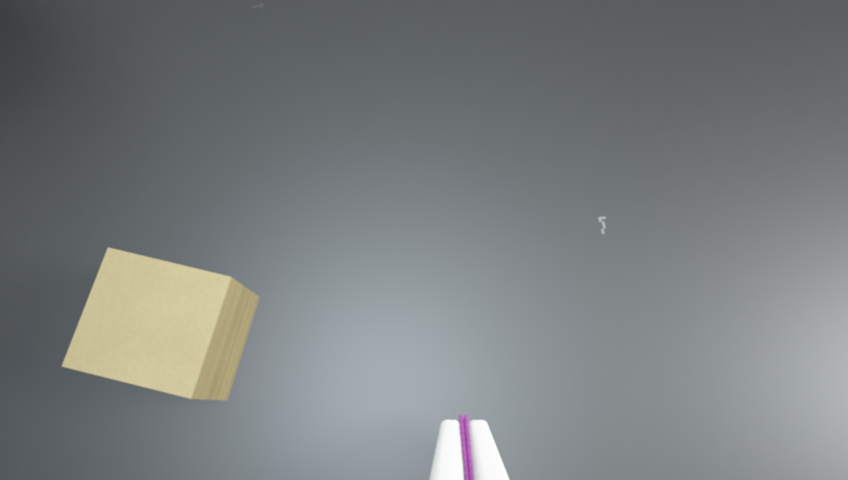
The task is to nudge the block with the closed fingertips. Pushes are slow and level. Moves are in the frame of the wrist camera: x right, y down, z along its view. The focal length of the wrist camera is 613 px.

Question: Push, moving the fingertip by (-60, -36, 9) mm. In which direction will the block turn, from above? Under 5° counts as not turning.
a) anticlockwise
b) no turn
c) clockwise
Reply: a
